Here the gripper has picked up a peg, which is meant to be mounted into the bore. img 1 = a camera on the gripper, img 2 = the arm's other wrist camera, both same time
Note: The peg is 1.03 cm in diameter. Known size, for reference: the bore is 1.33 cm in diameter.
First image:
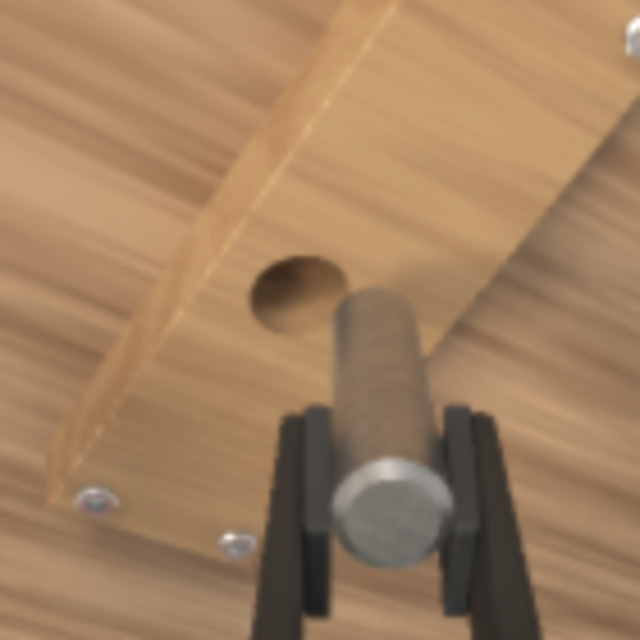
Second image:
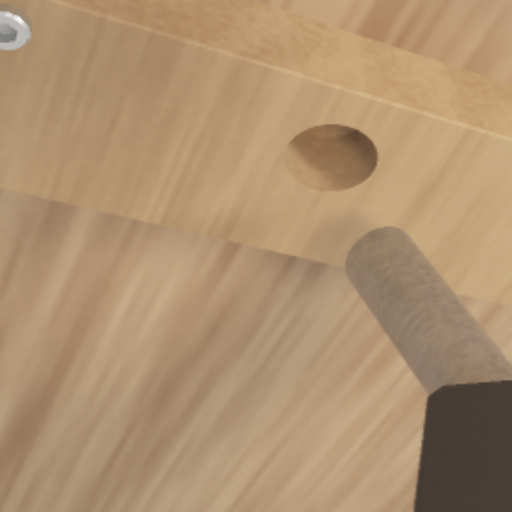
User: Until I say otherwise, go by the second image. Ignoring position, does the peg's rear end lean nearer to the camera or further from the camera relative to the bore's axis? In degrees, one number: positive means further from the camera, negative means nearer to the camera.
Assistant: -12
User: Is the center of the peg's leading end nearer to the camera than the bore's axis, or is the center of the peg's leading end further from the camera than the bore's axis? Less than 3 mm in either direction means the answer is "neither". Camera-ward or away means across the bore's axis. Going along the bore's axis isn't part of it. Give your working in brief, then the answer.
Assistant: The second image: tip at [375, 253], bore at [331, 158]
The first image: tip at [373, 324], bore at [299, 296]
Let g be the gap along the axis, d the offset away from the second image's camera, and s the offset to the right in the second image
s ≈ 5.5 mm
In the second image it looks 13.2 mm out along the axis: 0.7 g + 0.71 d - 0.02 s = 13.2
In the first image it looks 8.0 mm across the axis (right is positive): 0.96 d + 0.29 s = 8.0
Solving: g = 12.2 mm, d = 6.7 mm
Answer: Further
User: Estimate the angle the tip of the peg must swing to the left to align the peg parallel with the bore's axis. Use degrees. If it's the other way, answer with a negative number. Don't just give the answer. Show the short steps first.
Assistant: Tip at [375, 253]
20 mm back along its center line: [440, 340]
If it were straight, that would be at [384, 373]
The difference has a component of 56.9 px to the right
At about 7.92 px/mm, that's 56.9 / 7.92 = 7.2 mm
Its rear end leans asin(7.2 / 20) = 21° that way, so its tip points to the left
Answer: -21
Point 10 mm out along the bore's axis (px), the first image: [311, 346]
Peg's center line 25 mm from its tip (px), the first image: [381, 398]
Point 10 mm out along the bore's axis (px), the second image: [333, 211]
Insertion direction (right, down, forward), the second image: [-0.11, -0.74, 0.66]
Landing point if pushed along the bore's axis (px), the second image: [371, 189]
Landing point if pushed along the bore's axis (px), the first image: [356, 263]
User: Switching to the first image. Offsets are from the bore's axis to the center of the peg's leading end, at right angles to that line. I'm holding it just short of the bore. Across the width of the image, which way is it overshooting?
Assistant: To the right.
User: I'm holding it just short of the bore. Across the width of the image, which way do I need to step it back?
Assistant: To the left.
